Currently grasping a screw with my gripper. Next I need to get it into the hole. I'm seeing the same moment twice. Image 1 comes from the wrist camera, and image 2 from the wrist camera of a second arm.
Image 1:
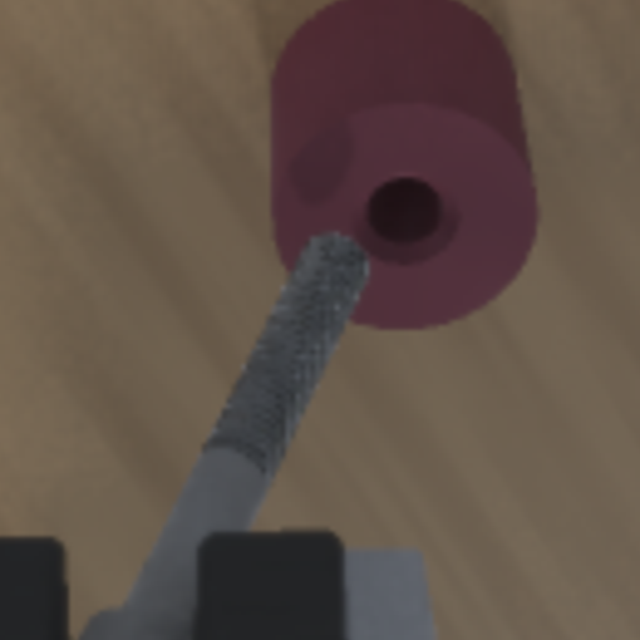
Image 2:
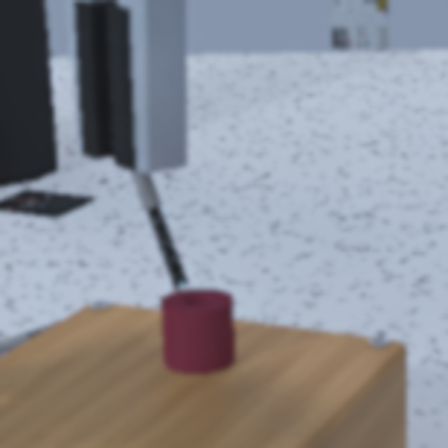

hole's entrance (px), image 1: (405, 219)
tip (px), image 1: (337, 259)
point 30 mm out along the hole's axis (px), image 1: (439, 585)
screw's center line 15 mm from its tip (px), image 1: (244, 451)
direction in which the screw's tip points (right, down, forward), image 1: [0.31, -0.48, 0.82]
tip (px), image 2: (181, 285)
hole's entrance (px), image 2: (197, 299)
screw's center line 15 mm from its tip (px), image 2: (156, 216)
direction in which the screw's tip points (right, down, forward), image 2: [0.34, 0.93, 0.12]
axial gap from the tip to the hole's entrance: 2.2 mm
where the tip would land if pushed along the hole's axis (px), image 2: (181, 296)
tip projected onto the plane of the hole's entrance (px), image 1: (336, 237)
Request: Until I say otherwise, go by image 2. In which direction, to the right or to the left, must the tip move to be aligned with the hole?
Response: right
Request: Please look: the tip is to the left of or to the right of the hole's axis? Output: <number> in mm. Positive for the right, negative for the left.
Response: -3.0
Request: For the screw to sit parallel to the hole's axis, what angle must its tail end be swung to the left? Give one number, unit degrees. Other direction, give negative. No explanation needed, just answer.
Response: -17
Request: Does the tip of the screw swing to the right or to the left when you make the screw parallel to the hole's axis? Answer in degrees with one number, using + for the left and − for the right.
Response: 17
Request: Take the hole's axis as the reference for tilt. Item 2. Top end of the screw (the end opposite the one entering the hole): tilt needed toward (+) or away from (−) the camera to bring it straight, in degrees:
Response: 13°
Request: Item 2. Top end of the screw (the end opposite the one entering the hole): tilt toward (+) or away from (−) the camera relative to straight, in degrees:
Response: -13°
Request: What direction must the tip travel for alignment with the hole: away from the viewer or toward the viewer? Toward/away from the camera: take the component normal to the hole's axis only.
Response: toward
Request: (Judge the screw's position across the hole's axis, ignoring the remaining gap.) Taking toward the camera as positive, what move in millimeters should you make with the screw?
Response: 2.6 mm
